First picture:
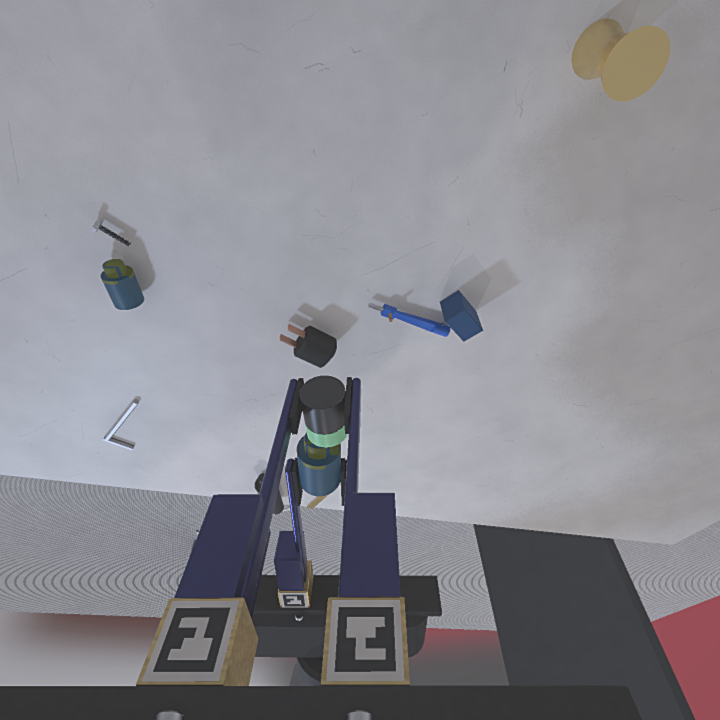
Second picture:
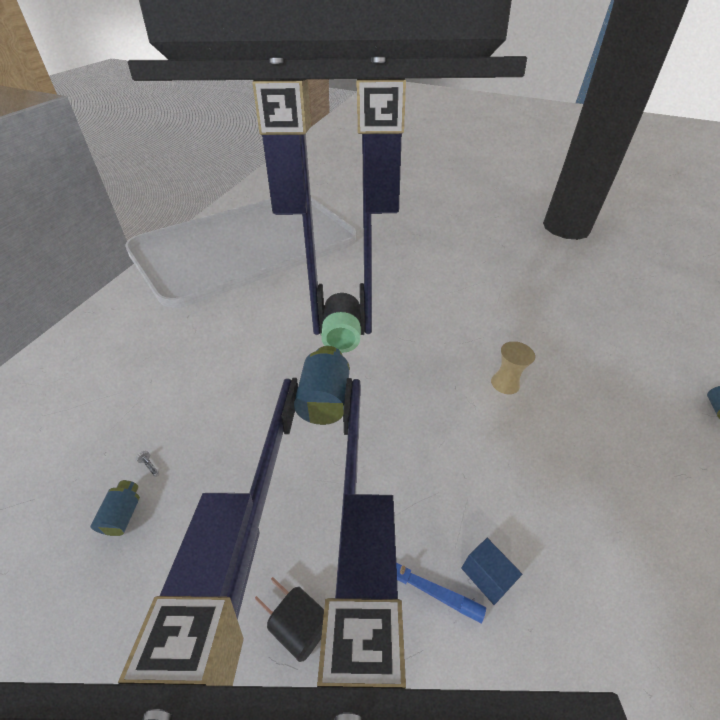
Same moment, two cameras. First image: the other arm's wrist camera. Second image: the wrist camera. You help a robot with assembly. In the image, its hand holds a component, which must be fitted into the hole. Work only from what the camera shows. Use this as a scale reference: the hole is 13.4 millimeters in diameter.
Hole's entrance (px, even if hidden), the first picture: (327, 429)
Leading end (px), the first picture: (318, 437)
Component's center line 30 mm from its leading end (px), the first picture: (320, 476)
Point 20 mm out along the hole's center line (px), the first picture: (331, 456)
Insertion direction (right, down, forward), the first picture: [-0.03, -0.74, -0.67]
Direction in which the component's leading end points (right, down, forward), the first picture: [0.04, -0.77, -0.64]
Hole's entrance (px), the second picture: (340, 338)
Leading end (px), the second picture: (328, 356)
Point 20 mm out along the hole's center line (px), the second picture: (339, 369)
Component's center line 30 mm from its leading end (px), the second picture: (319, 406)
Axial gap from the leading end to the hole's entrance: 9 mm
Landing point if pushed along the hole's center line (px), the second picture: (329, 343)
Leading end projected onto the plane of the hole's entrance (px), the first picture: (316, 425)
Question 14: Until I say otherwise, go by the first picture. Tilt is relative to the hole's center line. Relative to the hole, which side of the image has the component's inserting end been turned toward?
Right
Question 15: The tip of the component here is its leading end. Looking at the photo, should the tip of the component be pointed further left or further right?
It should be pointed further left.
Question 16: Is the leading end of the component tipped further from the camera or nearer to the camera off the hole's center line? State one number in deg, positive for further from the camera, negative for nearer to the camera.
1
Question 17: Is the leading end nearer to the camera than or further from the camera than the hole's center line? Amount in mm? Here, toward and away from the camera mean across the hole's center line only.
Further, 4 mm
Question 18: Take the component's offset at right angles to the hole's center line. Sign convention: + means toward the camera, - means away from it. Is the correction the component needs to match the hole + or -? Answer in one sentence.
The correction is +.
